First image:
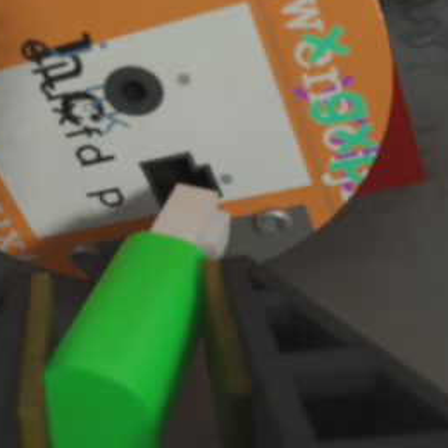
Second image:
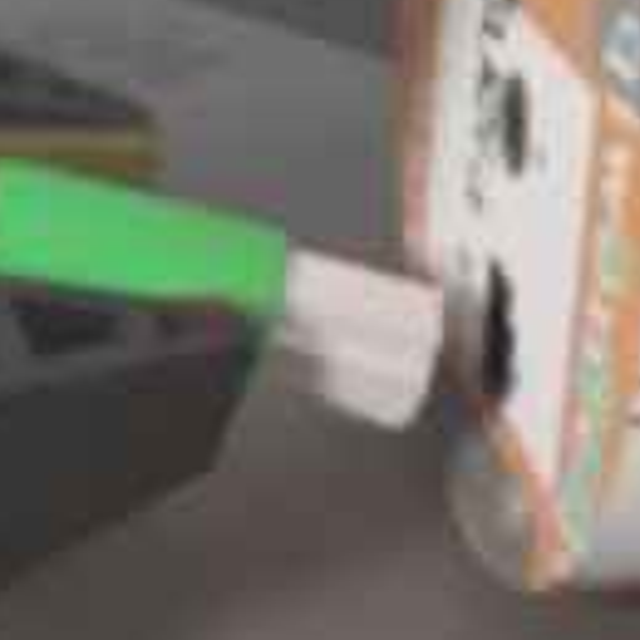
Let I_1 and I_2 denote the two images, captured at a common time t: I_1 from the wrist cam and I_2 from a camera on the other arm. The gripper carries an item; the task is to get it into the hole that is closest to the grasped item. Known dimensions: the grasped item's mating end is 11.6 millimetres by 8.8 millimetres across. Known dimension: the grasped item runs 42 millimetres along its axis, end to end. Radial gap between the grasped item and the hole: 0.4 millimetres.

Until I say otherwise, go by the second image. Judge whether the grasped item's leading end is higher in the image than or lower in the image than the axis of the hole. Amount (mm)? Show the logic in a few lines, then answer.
Tip at [423, 360], hole at [495, 338]
Gap along the axis ≈ 7.7 mm
Pushed straight in, it lands at [504, 359]
Its miss has a component of 20.8 px toward the bottom of the picture
Scale that way ≈ 10.8 px/mm
Offset = 20.8 / 10.8 = 1.9 mm
Answer: 1.9 mm lower
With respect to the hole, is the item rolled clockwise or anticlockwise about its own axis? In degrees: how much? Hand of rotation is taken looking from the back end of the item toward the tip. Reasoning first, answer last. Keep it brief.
Across its tip, its midline runs from [404, 403] to [443, 316]
Matched to the hole, that would run from [404, 415] to [443, 304]
So it's rolled about 20° clockwise
Answer: 20° clockwise
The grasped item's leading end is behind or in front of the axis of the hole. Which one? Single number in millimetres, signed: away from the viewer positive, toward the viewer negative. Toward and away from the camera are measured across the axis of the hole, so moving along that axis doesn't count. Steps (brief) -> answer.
The second image: tip at [423, 360], hole at [495, 338]
The first image: tip at [196, 217], hole at [178, 188]
Let g be the gap along the axis, d the offset away from the second image's camera, and s the offset downward in the second image
s ≈ 1.9 mm
In the second image it looks 6.6 mm out along the axis: 0.97 g + 0.25 d = 6.6
In the first image it looks 3.5 mm across the axis (right is positive): -0.64 d + 0.77 s = 3.5
Solving: g = 7.6 mm, d = -3.2 mm
Answer: -3.2
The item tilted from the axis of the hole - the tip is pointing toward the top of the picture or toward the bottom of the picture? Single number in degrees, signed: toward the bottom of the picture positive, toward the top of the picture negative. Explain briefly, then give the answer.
Tip at [423, 360]
30 mm back along its center line: [104, 275]
If it were straight, that would be at [95, 368]
The difference has a component of 93.0 px toward the top of the picture
At about 11.15 px/mm, that's 93.0 / 11.15 = 8.3 mm
Its back end leans asin(8.3 / 30) = 16° that way, so its tip points toward the bottom of the picture
Answer: 16
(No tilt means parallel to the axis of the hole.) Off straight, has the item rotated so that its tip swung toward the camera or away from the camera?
Toward the camera
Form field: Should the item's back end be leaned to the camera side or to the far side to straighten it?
The back end should be leaned 2° to the camera side.
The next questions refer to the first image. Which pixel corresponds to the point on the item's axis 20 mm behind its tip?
[156, 296]
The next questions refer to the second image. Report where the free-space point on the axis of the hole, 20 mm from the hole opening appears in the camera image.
[284, 342]
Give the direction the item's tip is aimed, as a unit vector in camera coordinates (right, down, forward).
[0.96, 0.24, 0.10]
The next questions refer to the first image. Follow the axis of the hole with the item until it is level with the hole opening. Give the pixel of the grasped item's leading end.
[199, 185]
